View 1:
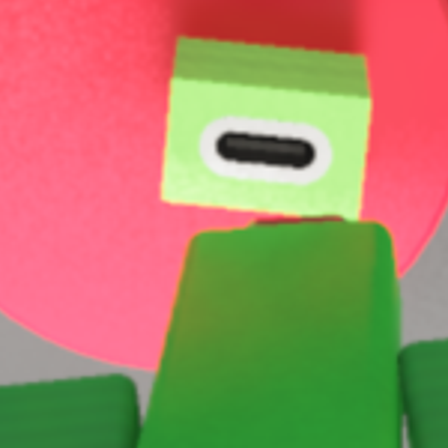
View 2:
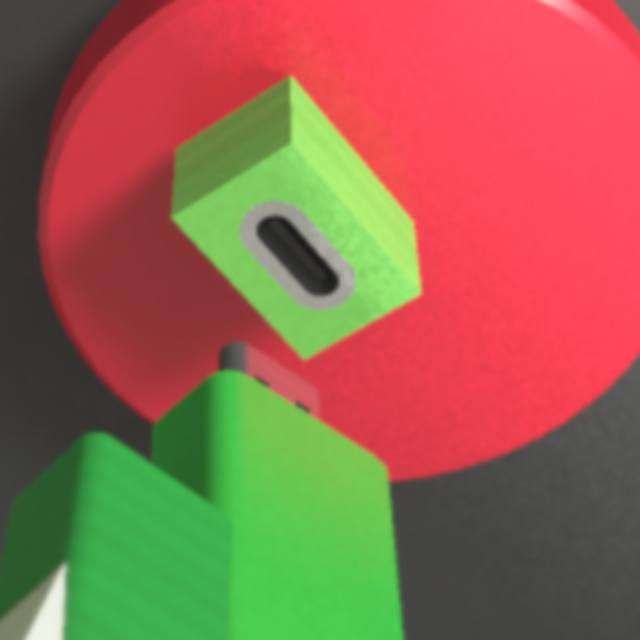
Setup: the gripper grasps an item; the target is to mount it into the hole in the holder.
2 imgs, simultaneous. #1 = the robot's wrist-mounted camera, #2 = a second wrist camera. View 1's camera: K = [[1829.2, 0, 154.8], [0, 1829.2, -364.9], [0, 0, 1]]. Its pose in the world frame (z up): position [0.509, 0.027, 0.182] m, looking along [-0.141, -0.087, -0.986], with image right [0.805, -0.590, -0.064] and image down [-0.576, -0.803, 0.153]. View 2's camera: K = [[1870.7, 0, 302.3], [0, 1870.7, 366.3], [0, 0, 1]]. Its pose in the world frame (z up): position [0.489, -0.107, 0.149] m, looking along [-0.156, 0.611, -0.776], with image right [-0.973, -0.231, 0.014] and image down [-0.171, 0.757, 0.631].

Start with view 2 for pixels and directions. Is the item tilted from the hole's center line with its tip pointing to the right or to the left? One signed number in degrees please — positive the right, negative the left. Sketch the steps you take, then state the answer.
Tip at [269, 373]
20 mm back along its center line: [276, 599]
If it were straight, that would be at [269, 585]
The difference has a component of 6.7 px to the right
At about 16.69 px/mm, that's 6.7 / 16.69 = 0.4 mm
Its rear end leans asin(0.4 / 20) = 1° that way, so its tip points to the left
Answer: -1
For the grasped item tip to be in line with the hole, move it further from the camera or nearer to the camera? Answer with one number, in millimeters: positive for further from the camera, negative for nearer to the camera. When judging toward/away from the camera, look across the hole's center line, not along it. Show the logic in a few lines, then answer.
View 2: tip at [269, 373], hole at [298, 256]
View 1: tip at [297, 230], hole at [265, 149]
Let g be the gap along the axis, d the offset away from view 2's camera, and s the offset to the right in view 2
s ≈ -2.2 mm
In view 2 it looks 7.9 mm out along the axis: 0.58 g + 0.81 d + 0.01 s = 7.9
In view 1 it looks 5.8 mm out along the axis: 0.41 g - 0.59 d + 0.69 s = 5.8
Solving: g = 15.7 mm, d = -1.5 mm
Answer: 1.5
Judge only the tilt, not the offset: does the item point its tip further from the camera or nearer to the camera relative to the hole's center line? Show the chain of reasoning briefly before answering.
If it were straight, the item would be seen about 39° from end-on
It's seen about 43° from end-on
Its rear end leans 43 - 39 = 4° further from the camera, so its tip points nearer to the camera
Answer: Nearer
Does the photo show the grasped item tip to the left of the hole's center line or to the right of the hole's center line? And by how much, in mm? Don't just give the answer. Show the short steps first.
Tip at [269, 373], hole at [298, 256]
Gap along the axis ≈ 15.6 mm
Pushed straight in, it lands at [269, 240]
Its miss has a component of 28.9 px to the left
Scale that way ≈ 13.38 px/mm
Offset = 28.9 / 13.38 = 2.2 mm
Answer: 2.2 mm left
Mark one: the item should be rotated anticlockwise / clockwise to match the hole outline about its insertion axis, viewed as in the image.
clockwise
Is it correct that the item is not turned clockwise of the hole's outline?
Yes
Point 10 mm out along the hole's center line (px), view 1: [264, 204]
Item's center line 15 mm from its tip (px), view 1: [287, 328]
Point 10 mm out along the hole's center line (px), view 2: [300, 338]
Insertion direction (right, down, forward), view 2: [-0.01, -0.63, 0.78]
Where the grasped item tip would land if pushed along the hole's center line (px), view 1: [295, 142]
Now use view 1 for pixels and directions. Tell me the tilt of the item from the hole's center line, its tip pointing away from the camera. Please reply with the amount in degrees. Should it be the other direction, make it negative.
1
